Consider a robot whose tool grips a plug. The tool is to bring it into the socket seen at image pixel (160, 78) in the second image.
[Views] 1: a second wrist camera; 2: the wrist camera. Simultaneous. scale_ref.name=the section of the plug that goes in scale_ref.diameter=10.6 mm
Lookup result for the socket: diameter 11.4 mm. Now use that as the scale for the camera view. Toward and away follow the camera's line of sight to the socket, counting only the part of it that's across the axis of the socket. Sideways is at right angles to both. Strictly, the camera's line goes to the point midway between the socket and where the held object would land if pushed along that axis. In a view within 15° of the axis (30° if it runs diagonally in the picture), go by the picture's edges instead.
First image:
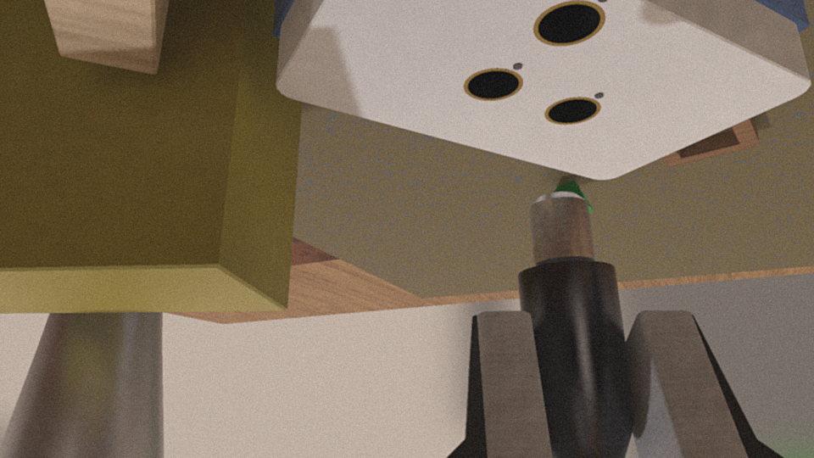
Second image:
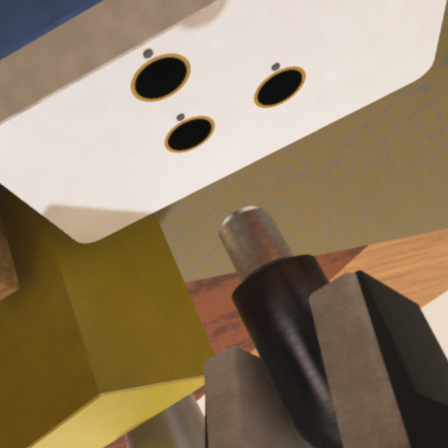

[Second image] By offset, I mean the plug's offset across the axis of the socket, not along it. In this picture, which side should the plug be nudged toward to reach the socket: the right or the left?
It should be nudged toward the left.

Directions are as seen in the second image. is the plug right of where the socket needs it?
yes

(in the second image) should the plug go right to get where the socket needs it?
no

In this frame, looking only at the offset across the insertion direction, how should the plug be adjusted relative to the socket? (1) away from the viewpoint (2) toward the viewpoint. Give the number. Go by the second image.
2
